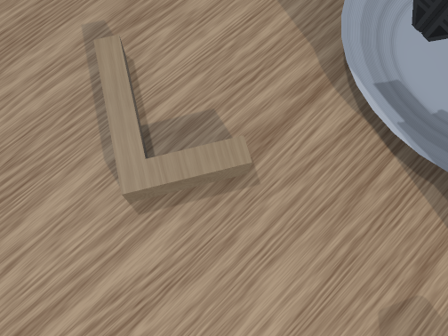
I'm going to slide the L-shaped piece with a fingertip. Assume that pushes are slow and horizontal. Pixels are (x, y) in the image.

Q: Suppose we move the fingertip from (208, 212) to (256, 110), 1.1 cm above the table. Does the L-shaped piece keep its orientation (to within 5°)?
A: No
